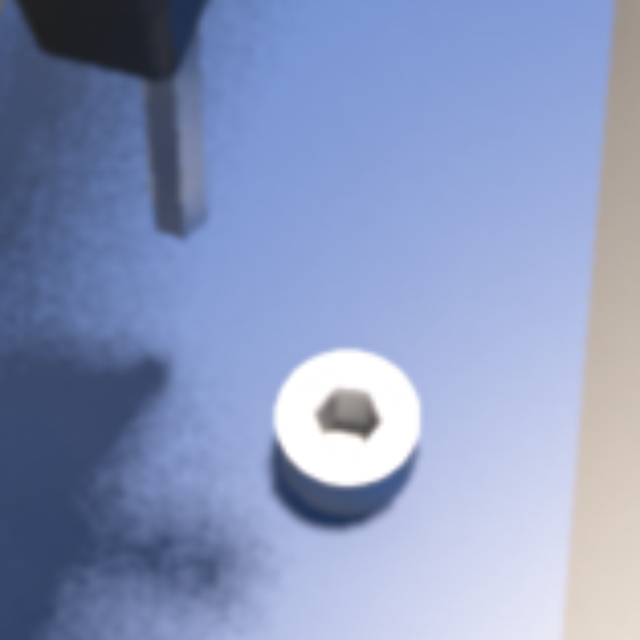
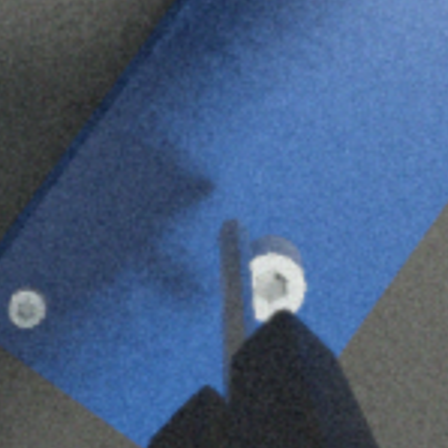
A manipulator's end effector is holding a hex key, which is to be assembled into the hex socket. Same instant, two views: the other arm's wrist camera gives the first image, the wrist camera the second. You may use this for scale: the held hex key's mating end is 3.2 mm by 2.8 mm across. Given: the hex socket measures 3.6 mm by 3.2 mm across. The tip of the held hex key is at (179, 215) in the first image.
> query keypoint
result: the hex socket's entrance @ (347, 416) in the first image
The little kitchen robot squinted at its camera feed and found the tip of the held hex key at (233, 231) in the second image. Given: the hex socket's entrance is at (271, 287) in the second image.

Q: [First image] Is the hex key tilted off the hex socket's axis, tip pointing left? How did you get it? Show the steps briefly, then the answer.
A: Tip at (179, 215)
10 mm back along its center line: (173, 111)
If it were straight, that would be at (167, 110)
The difference has a component of 5.4 px right
At about 19.91 px/mm, that's 5.4 / 19.91 = 0.3 mm
Its back end leans asin(0.3 / 10) = 2° that way, so its tip points left
Final answer: Yes
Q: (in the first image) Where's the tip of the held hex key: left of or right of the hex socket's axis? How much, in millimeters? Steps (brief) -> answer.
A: Tip at (179, 215), hex socket at (347, 416)
Gap along the axis ≈ 8.1 mm
Pushed straight in, it lands at (187, 293)
Its miss has a component of 151.3 px left
Scale that way ≈ 18.49 px/mm
Offset = 151.3 / 18.49 = 8.2 mm
Final answer: Left, 8.2 mm
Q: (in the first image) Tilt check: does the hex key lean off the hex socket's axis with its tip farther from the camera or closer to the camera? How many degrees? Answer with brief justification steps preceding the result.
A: If it were straight, the hex key would be seen about 32° from end-on
It's seen about 31° from end-on
Its back end leans 32 - 31 = 1° closer to the camera, so its tip points farther from the camera
Final answer: Farther, 1°
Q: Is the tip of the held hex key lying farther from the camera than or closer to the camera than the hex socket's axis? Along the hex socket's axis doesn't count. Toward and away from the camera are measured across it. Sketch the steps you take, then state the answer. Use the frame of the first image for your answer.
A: The first image: tip at (179, 215), hex socket at (347, 416)
The second image: tip at (233, 231), hex socket at (271, 287)
Let g be the gap along the axis, d the offset away from the first image's camera, and s the offset to the right in the first image
s ≈ -8.2 mm
In the first image it looks 10.4 mm out along the axis: 0.46 g + 0.89 d + 0.05 s = 10.4
In the second image it looks -5.3 mm out along the axis: 0.51 g - 0.76 d + 0.4 s = -5.3
Solving: g = 8.0 mm, d = 8.0 mm
Final answer: Farther
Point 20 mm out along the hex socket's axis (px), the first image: (342, 217)
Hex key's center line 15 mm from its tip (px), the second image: (238, 324)
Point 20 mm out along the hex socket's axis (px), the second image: (280, 415)
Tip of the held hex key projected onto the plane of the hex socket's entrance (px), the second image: (232, 191)
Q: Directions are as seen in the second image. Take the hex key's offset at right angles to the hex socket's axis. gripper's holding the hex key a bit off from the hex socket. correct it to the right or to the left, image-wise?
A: to the right
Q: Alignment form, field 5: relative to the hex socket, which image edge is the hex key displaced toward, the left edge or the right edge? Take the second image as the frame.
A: Left edge
